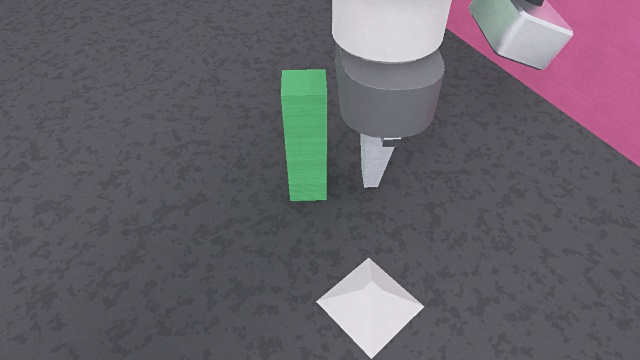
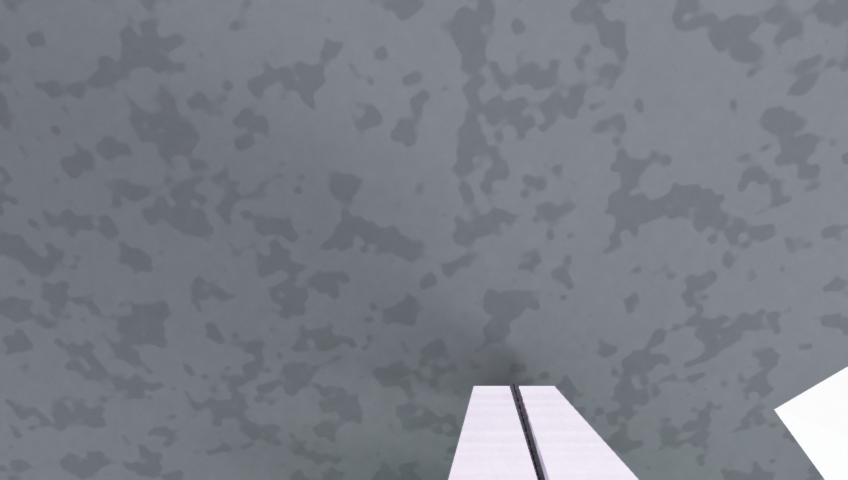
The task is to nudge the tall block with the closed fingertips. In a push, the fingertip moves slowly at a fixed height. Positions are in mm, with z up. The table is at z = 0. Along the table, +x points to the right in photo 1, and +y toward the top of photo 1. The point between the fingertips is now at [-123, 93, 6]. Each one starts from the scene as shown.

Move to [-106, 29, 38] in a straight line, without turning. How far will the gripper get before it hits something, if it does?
All the way

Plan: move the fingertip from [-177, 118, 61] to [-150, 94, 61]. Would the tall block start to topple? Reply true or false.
true

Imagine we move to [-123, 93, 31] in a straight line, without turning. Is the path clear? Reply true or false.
true
